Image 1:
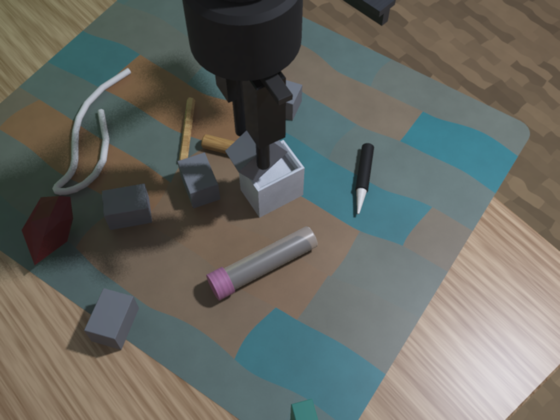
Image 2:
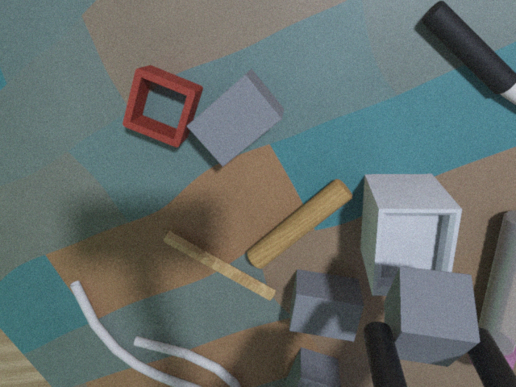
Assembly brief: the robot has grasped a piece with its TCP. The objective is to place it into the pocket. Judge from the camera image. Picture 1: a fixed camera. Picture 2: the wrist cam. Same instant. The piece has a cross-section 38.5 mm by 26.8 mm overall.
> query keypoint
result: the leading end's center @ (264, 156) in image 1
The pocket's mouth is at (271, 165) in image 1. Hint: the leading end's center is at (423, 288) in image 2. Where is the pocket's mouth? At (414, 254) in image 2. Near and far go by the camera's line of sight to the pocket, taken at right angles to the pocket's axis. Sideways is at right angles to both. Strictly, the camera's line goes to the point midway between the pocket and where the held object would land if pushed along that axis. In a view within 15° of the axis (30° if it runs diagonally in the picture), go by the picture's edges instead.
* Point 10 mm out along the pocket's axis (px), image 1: (270, 158)
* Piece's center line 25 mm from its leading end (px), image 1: (248, 146)
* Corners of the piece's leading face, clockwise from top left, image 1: (242, 161), (273, 132), (287, 152), (255, 181)
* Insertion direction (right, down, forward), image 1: [0.00, 0.51, 0.86]
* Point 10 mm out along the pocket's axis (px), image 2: (420, 266)
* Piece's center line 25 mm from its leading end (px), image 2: (426, 347)
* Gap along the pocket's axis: 17.6 mm
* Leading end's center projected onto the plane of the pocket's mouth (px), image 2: (413, 266)
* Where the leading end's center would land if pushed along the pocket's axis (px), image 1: (265, 168)
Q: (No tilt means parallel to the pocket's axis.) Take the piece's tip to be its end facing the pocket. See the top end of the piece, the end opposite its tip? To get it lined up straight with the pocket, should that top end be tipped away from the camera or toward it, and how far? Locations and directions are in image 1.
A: Away from the camera, 11 degrees.
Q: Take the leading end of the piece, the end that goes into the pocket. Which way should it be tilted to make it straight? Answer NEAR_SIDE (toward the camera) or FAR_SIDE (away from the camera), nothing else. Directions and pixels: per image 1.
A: NEAR_SIDE
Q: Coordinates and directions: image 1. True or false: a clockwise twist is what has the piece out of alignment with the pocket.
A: True
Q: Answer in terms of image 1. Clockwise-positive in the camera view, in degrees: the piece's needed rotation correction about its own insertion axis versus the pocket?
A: -2°
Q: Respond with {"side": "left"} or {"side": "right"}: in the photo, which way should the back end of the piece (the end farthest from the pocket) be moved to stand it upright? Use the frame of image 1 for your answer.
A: {"side": "right"}
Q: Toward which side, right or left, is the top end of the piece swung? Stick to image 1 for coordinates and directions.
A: left
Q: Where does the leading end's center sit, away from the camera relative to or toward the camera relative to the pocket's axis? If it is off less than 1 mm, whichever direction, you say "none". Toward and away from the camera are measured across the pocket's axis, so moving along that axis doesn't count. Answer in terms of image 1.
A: Toward
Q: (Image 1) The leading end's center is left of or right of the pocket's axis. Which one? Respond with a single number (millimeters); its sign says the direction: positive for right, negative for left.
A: -5.4
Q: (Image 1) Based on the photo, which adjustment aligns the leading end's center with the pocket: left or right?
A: Right
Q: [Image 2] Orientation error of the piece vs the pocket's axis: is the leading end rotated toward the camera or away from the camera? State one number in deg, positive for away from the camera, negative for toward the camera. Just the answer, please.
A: -27
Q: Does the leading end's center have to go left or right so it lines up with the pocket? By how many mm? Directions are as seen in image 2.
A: Right, 2.7 mm
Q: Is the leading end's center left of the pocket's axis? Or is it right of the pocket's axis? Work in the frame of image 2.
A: Left
